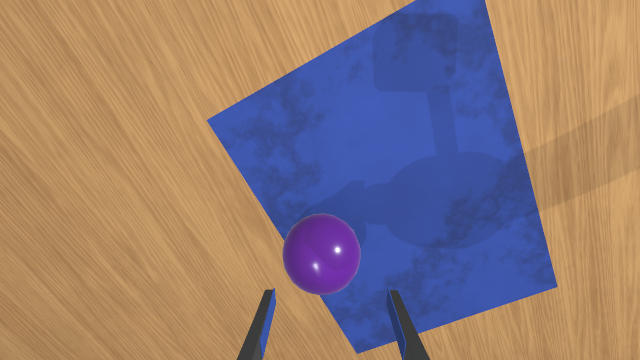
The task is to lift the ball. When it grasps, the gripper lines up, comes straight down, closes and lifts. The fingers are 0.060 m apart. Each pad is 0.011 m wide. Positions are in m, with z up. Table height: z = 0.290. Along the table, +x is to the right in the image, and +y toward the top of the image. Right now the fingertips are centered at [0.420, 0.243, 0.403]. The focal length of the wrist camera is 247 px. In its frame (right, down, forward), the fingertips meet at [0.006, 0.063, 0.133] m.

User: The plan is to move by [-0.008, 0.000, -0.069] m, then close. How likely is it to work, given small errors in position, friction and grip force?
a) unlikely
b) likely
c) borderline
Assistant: a
